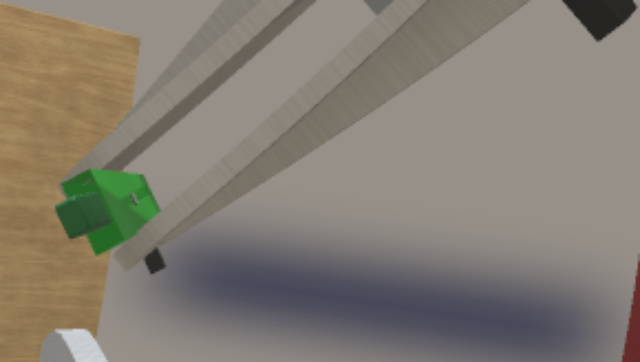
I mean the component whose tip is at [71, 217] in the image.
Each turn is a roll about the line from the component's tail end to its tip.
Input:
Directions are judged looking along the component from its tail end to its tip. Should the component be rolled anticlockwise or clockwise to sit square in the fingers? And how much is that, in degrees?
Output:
clockwise, 14°
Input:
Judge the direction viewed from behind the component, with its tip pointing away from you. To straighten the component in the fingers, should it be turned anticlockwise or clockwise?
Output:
clockwise
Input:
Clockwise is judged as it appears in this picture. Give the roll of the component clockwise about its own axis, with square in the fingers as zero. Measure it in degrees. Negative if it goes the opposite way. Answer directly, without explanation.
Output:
14
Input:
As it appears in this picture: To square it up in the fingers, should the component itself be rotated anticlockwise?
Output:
yes
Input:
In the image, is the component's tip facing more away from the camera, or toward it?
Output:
toward
